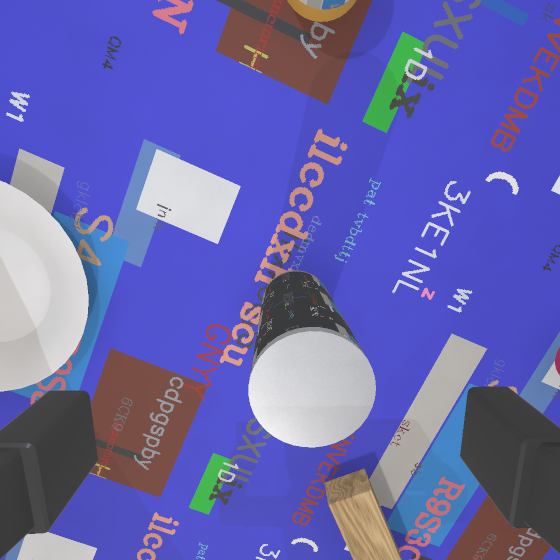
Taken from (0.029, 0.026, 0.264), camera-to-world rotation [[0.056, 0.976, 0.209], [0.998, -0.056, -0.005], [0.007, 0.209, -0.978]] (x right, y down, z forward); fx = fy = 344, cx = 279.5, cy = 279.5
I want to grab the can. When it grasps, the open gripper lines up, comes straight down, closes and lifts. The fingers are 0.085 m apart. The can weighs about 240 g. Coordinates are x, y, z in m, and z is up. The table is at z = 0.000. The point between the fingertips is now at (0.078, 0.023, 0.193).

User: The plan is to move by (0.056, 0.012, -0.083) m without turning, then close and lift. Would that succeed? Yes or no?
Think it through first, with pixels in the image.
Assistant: Open fingertips: (223, 421) and (393, 419)
Their height above the table: 0.111 m
Way in: clear.
The fingers overlap it by 0.023 m from their tips.
They meet a corner or a slope.
That's too steep for friction to hold.
Answer: No

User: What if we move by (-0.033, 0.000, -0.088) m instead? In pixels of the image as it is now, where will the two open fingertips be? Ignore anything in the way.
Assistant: (182, 243) and (366, 241)

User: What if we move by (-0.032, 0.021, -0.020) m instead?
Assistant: (191, 268) and (508, 266)

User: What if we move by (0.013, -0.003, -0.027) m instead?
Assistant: (137, 410) and (407, 408)

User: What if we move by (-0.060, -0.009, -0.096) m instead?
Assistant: (161, 185) and (343, 184)

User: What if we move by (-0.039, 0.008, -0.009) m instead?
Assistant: (121, 249) and (486, 247)

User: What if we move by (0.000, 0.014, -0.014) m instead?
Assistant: (173, 392) and (487, 389)
